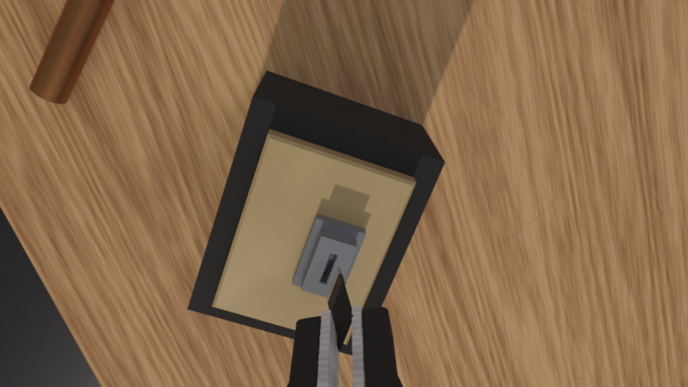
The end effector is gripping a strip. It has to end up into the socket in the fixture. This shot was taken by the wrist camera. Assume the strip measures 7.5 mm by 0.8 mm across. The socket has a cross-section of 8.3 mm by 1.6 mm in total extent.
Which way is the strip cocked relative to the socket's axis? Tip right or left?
left
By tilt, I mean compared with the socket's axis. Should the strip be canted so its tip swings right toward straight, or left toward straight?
Right
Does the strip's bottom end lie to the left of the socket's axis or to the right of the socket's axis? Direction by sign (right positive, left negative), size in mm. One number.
1
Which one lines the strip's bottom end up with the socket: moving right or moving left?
left
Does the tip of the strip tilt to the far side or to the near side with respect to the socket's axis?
far side
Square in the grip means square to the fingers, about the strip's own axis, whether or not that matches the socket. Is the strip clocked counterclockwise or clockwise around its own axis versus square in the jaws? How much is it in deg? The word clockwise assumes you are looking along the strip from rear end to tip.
clockwise, 31°
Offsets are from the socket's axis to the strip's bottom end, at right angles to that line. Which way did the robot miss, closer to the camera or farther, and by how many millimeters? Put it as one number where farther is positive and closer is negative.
-3 mm
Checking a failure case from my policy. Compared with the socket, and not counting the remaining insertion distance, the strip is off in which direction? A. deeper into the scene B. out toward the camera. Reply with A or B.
B
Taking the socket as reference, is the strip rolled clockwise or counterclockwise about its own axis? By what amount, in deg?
clockwise, 1°
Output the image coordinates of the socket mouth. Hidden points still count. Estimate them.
(328, 268)
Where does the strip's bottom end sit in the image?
(333, 281)
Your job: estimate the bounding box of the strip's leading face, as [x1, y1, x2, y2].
[326, 266, 340, 296]
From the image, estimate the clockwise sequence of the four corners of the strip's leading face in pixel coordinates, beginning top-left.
(337, 266), (340, 267), (329, 296), (326, 295)
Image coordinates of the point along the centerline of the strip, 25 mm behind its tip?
(345, 331)
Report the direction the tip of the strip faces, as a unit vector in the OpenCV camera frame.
[-0.11, -0.23, 0.97]
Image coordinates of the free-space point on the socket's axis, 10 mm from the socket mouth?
(328, 289)
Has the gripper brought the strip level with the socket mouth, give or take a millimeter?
no
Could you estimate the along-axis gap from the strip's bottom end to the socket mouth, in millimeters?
12 mm
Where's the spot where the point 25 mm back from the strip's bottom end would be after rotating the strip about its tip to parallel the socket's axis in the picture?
(335, 347)
